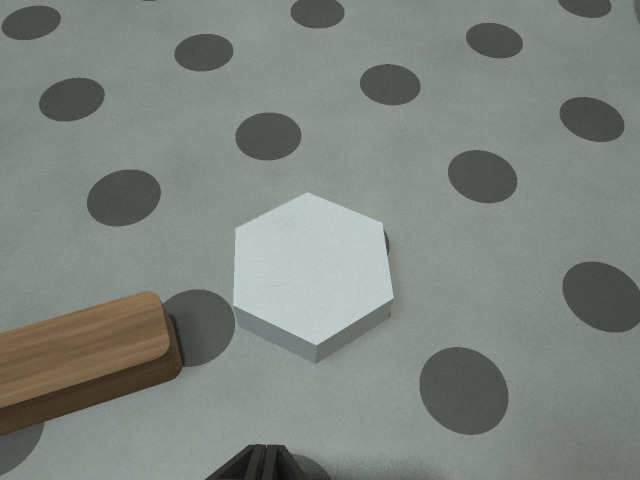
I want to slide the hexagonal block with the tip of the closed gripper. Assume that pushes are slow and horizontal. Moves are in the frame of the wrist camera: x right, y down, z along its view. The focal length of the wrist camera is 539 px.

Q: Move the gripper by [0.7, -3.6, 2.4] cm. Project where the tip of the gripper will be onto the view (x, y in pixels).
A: [300, 304]

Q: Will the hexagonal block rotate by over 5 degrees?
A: No.
